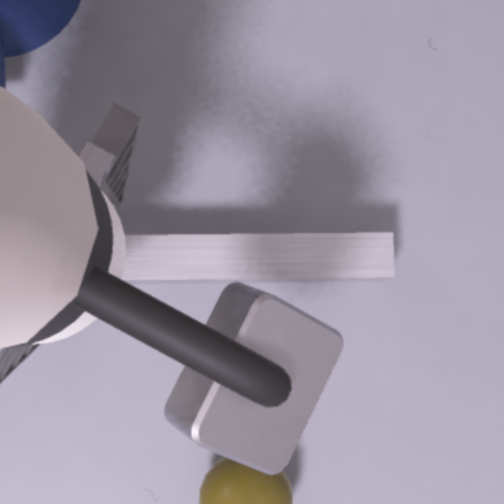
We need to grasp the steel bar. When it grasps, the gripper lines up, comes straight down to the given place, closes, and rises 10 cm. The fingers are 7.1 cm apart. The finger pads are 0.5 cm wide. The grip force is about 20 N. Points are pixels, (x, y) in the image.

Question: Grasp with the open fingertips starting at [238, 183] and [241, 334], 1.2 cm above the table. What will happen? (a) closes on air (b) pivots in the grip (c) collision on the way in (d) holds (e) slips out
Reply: d
